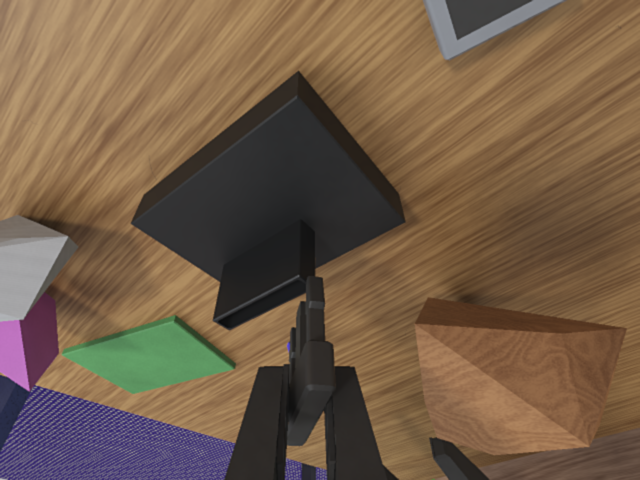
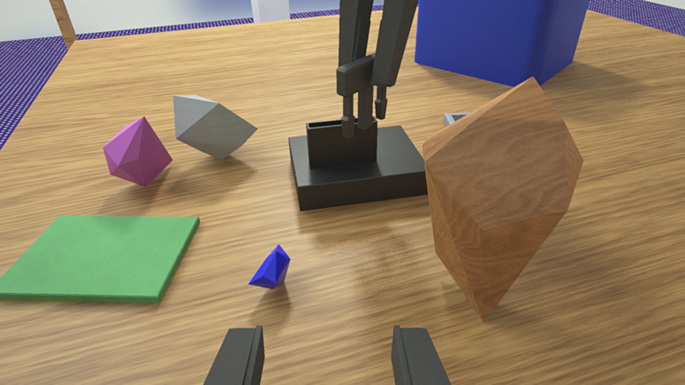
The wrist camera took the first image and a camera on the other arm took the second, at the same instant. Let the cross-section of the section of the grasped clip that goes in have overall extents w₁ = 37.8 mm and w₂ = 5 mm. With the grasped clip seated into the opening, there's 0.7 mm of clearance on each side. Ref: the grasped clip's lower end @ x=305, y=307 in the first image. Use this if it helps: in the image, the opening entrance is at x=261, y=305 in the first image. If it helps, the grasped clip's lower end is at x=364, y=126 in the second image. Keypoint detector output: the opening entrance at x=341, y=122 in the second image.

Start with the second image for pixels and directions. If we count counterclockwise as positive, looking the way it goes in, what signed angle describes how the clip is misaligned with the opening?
39.3°
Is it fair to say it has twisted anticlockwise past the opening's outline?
Yes
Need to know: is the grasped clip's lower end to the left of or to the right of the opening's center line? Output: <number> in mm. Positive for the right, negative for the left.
+13
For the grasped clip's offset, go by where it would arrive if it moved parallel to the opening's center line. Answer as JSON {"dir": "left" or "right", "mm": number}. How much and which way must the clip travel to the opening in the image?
{"dir": "left", "mm": 13}
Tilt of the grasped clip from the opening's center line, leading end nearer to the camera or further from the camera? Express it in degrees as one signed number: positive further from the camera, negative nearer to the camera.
+0.1
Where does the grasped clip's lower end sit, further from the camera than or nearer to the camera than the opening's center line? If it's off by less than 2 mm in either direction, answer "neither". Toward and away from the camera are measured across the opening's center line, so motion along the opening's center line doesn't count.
Nearer
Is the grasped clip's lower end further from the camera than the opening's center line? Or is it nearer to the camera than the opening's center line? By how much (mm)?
7 mm nearer
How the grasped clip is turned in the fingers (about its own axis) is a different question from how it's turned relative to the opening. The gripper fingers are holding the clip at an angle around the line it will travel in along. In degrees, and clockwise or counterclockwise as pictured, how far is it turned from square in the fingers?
11.4 degrees, clockwise
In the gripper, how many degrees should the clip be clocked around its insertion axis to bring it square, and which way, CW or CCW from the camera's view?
11.4° CCW
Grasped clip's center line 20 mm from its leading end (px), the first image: x=305, y=359
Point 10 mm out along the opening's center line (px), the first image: x=258, y=330
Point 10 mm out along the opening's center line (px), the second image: x=341, y=106
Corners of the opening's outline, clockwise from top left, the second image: x=307, y=123, x=372, y=116, x=375, y=121, x=309, y=128
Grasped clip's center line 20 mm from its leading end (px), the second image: x=365, y=93
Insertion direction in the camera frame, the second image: [0.02, 0.82, 0.57]
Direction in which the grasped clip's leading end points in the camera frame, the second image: [0.01, 0.82, 0.57]
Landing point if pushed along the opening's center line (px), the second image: x=364, y=127
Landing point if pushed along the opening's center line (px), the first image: x=305, y=306
